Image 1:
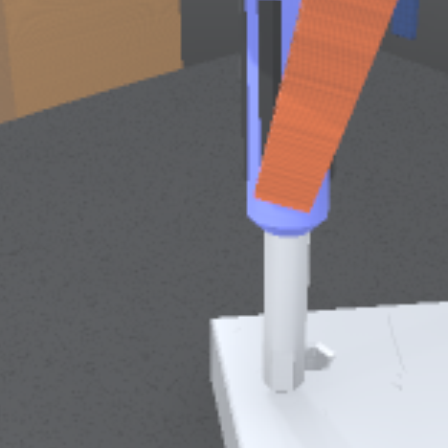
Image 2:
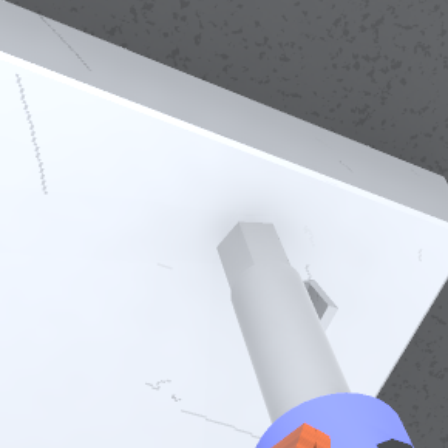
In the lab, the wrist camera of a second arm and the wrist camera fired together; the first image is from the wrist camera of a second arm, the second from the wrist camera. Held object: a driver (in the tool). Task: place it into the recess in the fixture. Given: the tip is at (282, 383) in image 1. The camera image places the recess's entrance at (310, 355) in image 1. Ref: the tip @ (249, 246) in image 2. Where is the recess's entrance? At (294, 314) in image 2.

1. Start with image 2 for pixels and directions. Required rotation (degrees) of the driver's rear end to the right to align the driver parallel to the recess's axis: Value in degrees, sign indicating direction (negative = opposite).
-5

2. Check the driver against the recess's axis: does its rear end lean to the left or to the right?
right

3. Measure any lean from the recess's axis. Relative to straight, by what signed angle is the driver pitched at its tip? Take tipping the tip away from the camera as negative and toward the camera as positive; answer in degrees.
+4°

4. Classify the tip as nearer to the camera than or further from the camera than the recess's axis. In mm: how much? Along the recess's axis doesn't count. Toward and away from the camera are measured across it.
nearer, 12.5 mm

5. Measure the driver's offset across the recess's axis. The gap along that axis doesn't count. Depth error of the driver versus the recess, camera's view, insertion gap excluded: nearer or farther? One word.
nearer

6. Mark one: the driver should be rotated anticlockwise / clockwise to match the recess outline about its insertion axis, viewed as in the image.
anticlockwise

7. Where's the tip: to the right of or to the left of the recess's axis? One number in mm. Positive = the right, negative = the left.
-3.7
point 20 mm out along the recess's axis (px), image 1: (316, 277)
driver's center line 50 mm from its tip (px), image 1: (288, 148)
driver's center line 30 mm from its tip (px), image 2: (309, 403)
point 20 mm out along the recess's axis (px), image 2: (317, 410)
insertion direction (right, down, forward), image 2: [-0.19, -0.51, 0.84]
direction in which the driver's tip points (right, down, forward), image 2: [-0.29, -0.54, 0.79]
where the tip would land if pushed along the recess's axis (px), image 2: (248, 240)
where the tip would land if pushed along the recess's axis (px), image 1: (282, 388)
